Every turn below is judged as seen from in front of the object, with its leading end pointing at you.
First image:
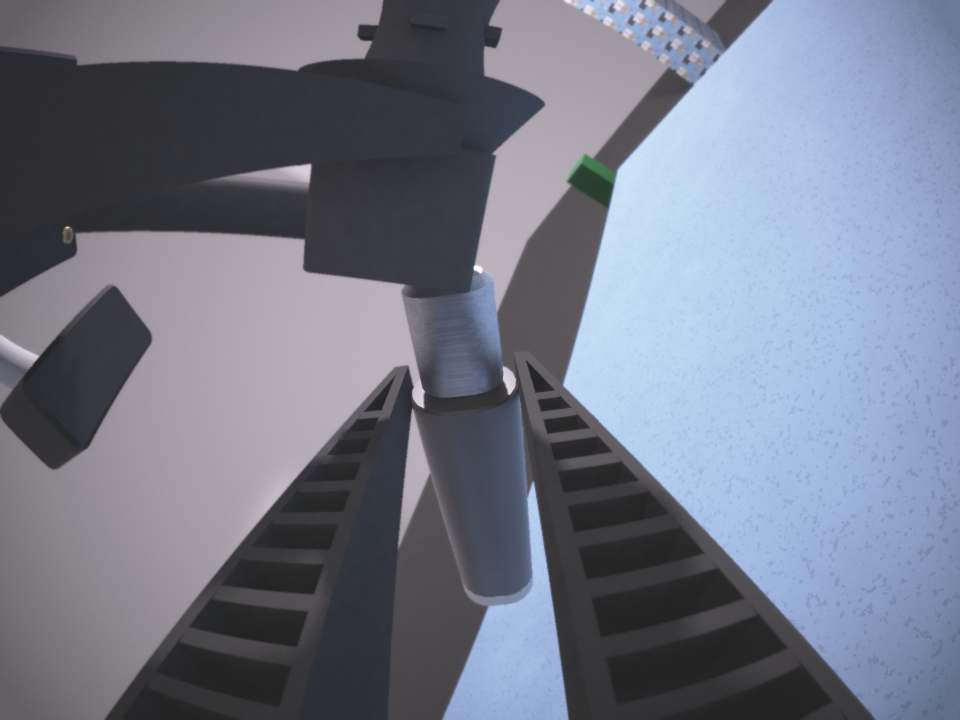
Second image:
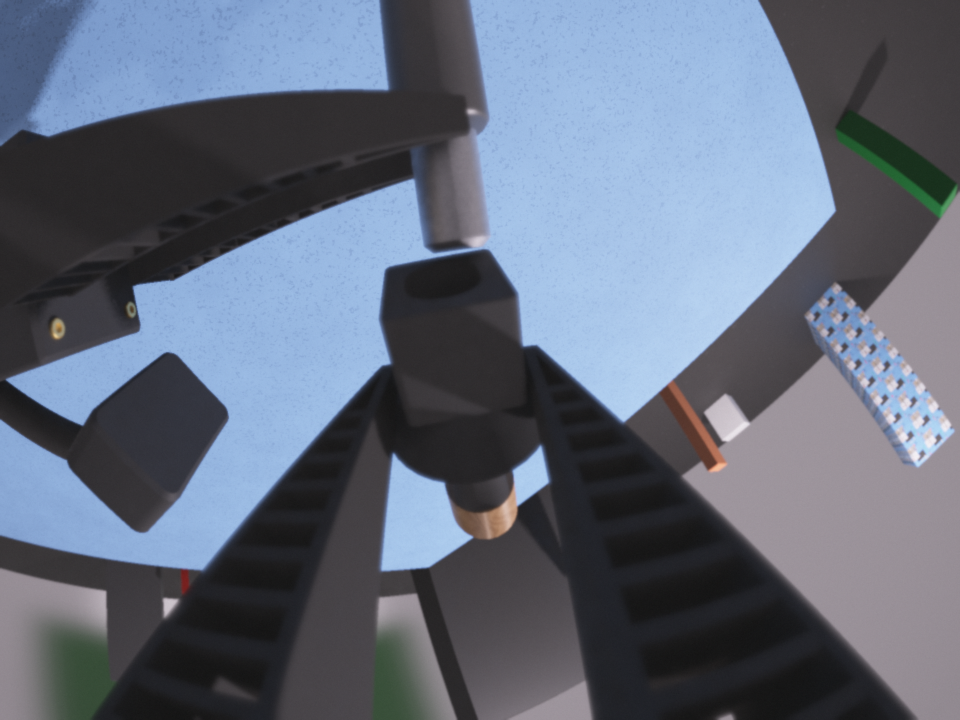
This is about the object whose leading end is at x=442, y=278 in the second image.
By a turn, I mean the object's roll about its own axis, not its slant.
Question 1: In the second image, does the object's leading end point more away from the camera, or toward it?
Toward
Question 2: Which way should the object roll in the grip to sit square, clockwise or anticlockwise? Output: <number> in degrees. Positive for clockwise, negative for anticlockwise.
7.0
